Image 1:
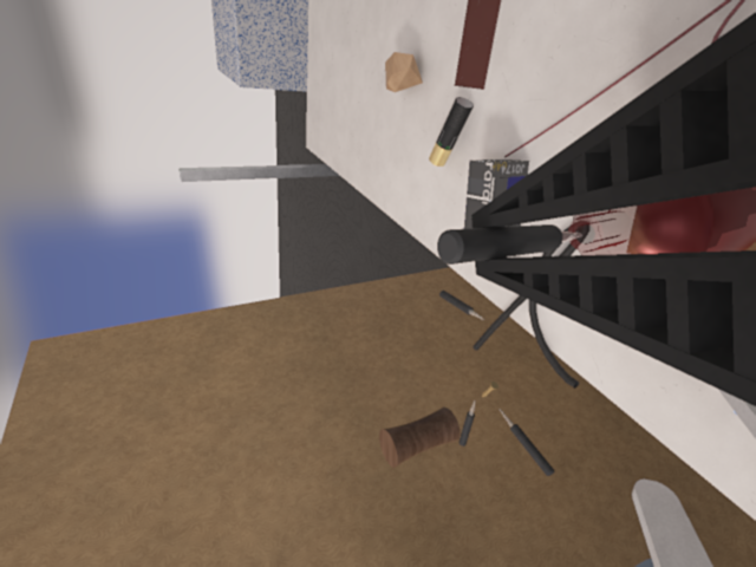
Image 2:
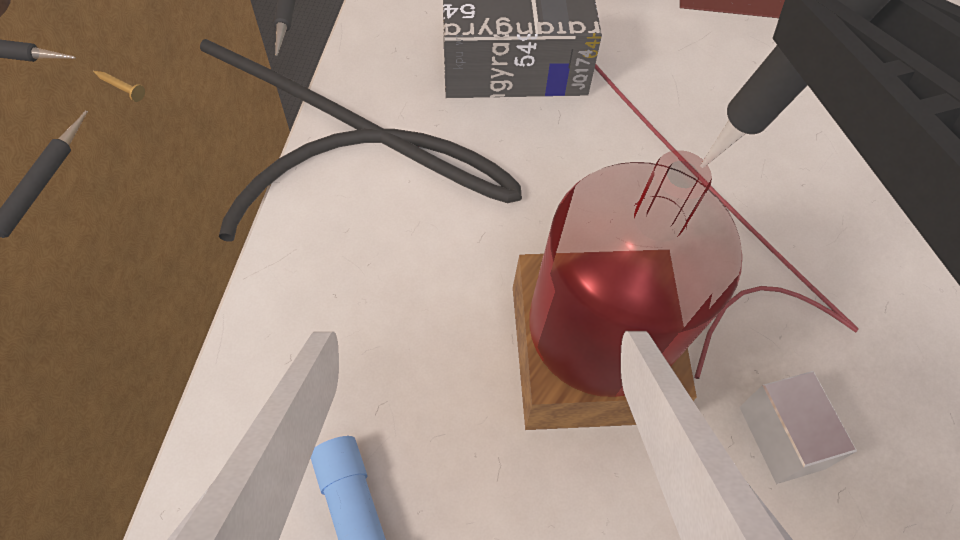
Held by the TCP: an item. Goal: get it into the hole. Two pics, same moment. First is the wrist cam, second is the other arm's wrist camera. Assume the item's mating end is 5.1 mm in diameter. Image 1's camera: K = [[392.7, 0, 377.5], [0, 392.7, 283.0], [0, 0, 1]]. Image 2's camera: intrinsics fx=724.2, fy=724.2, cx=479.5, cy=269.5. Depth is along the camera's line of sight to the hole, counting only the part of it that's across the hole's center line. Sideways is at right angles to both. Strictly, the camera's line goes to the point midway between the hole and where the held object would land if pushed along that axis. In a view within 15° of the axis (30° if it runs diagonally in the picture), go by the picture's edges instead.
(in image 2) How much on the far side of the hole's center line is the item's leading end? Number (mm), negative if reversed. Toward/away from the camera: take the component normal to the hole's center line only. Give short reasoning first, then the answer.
Image 2: leading end at (702, 165), hole at (683, 174)
Image 1: leading end at (580, 235), hole at (584, 234)
Let g be the gap along the axis, d the offset away from image 2's camera, and s the offset to the right in image 2
s ≈ 2.9 mm
In image 2 it looks 3.5 mm out along the axis: 0.6 g + 0.8 d - 0.01 s = 3.5
In image 1 it looks 0.0 mm across the axis (down is positive): -0.83 d - 0.56 s = 0.0
Solving: g = 8.5 mm, d = -2.0 mm
So: -2.0

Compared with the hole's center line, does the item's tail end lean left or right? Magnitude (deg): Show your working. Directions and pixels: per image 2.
Leading end at (702, 165)
30 mm back along its center line: (771, 88)
If it were straight, that would be at (753, 75)
The difference has a component of 22.4 px right
At about 5.59 px/mm, that's 22.4 / 5.59 = 4.0 mm
Its tail end leans asin(4.0 / 30) = 8° that way, so its leading end points left
So: 8 degrees right

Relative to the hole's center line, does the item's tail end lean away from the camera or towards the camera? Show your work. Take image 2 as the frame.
Leading end at (702, 165)
30 mm back along its center line: (771, 88)
If it were straight, that would be at (753, 75)
The difference has a component of 3.4 px towards the camera
At about 4.16 px/mm, that's 3.4 / 4.16 = 0.8 mm
Its tail end leans asin(0.8 / 30) = 2° that way, so its leading end points away from the camera
So: Towards

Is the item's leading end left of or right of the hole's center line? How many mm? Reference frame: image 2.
2.9 mm right
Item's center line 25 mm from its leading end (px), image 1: (543, 238)
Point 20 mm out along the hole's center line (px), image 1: (551, 241)
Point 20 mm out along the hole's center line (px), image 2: (710, 122)
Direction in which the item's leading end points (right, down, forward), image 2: [-0.13, 0.34, 0.93]
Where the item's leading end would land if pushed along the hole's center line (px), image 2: (690, 186)
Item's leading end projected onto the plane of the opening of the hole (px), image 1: (594, 232)

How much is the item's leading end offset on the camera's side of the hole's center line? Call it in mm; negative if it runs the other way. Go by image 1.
3.5

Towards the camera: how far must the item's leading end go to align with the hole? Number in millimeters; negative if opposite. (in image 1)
-3.5

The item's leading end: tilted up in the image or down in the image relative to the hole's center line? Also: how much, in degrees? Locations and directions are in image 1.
3 degrees down
